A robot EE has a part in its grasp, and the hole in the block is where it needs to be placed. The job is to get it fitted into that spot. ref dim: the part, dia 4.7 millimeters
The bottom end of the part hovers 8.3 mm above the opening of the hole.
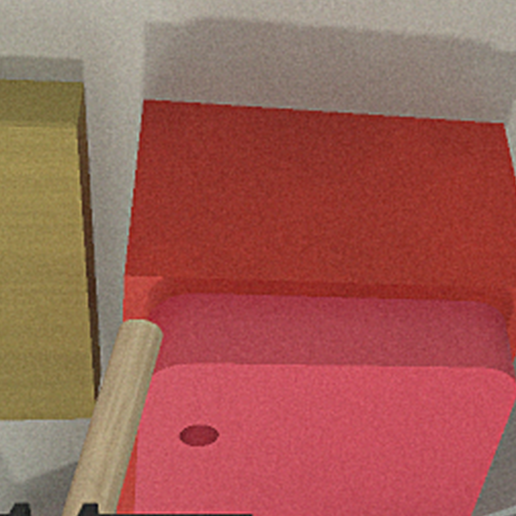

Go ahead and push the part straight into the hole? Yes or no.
No. Tilt the part's back end 9 degrees right, pivoting on its tip. Move the part 7.5 mm right and 32.0 mm farther from the camera. Then push it straight in.
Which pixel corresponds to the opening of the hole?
[198, 435]
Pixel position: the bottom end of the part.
[140, 333]
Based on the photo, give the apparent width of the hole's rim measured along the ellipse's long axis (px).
40
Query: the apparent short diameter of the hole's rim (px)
22
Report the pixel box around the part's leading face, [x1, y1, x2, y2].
[118, 319, 162, 346]
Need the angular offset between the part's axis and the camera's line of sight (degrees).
53
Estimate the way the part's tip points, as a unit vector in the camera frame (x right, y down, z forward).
[0.00, -0.64, 0.76]
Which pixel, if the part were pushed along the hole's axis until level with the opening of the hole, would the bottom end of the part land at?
[146, 274]
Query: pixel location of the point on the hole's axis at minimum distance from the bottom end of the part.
[196, 491]
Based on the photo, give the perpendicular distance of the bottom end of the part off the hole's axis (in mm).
32.9
